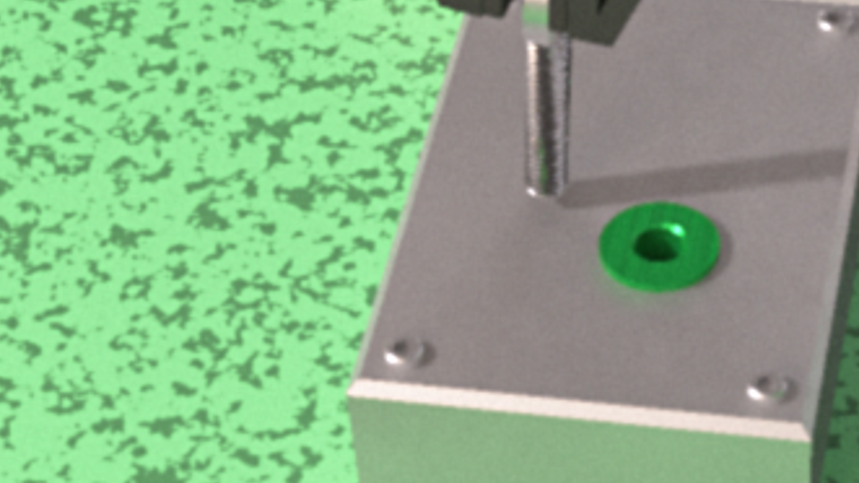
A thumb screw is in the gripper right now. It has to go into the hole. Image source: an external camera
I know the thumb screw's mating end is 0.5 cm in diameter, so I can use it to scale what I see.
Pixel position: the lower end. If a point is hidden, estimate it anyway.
(546, 184)
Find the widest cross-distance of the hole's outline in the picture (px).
51 px
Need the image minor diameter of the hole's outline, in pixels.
35 px
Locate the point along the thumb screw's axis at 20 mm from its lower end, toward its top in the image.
(549, 44)
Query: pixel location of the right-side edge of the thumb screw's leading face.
(567, 184)
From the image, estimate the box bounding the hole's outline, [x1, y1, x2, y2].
[633, 225, 684, 260]
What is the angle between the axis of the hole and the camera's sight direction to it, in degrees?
47°
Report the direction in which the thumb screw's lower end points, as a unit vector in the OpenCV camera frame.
[-0.06, 0.62, 0.78]
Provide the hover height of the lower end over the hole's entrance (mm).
1.0 mm
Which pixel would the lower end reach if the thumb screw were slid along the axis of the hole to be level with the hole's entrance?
(546, 191)
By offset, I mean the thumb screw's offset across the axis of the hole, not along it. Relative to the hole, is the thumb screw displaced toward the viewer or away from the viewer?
Away from the viewer
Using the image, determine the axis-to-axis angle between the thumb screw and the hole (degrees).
4°
